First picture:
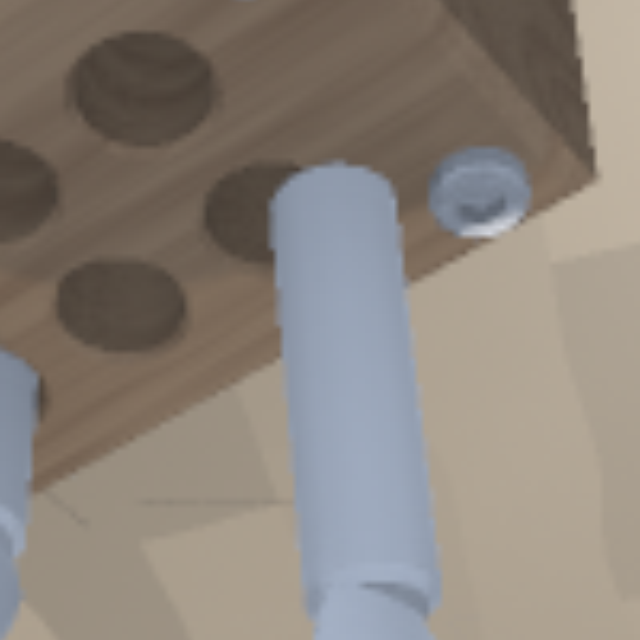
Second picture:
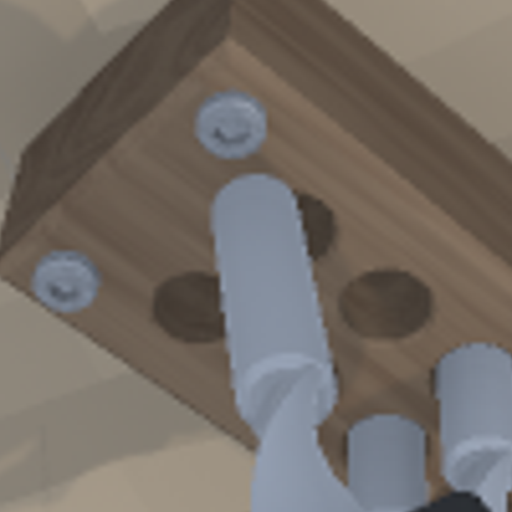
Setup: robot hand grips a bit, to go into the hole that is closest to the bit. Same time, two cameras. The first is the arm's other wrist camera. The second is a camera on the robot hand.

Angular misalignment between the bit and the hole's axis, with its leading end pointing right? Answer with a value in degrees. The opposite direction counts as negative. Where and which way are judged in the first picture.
-3
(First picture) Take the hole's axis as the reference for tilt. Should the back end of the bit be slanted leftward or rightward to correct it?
It should be slanted leftward.
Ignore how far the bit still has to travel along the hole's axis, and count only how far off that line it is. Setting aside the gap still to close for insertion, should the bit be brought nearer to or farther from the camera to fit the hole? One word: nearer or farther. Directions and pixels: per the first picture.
farther
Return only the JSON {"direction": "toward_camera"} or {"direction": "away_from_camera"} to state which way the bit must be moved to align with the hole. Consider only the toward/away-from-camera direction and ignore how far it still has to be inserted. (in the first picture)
{"direction": "away_from_camera"}
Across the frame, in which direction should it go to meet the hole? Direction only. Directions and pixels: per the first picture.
left
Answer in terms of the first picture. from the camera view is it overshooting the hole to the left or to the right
to the right
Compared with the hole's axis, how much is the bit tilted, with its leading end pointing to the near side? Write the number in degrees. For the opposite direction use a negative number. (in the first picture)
+8
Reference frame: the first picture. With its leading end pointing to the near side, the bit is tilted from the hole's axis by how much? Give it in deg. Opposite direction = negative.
+8
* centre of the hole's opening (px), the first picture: (272, 221)
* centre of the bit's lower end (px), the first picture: (331, 197)
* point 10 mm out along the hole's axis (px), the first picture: (274, 332)
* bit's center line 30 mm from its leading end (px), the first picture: (373, 606)
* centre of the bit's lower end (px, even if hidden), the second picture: (253, 208)
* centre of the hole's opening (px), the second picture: (288, 233)
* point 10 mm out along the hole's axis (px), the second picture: (285, 298)
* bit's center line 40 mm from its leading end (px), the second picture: (300, 478)
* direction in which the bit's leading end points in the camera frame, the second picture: [-0.12, -0.67, 0.74]
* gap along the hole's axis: 0.06 cm
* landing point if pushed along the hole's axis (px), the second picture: (254, 204)
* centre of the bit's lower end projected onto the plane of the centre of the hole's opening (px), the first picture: (331, 190)
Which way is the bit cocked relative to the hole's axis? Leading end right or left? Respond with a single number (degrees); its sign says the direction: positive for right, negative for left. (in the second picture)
-7
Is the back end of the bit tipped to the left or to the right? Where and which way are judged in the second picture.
right
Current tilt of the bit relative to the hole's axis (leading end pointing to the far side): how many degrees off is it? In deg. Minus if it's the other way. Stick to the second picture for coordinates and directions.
+5
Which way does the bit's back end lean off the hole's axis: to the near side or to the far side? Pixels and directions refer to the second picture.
near side
